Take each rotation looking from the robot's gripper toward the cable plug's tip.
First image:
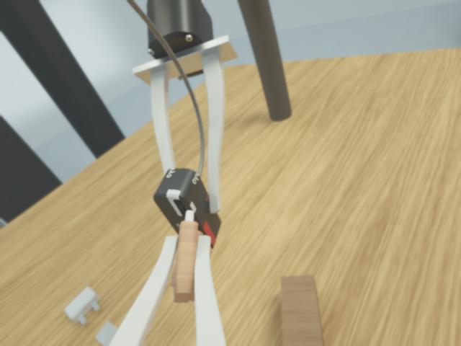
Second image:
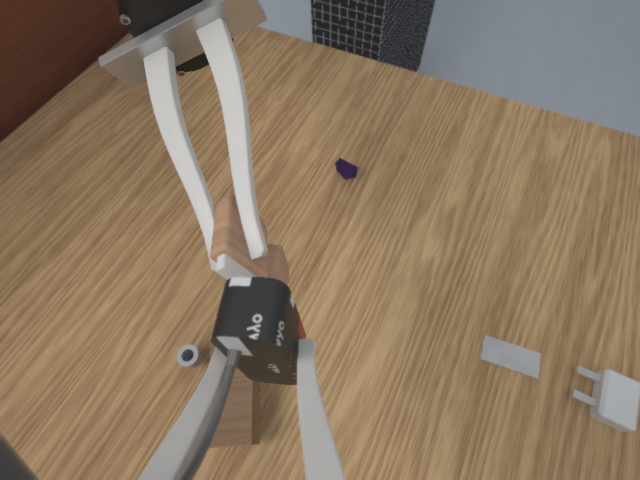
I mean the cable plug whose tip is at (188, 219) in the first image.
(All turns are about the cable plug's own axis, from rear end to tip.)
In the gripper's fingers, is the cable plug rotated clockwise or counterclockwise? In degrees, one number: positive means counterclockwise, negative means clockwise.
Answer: -11
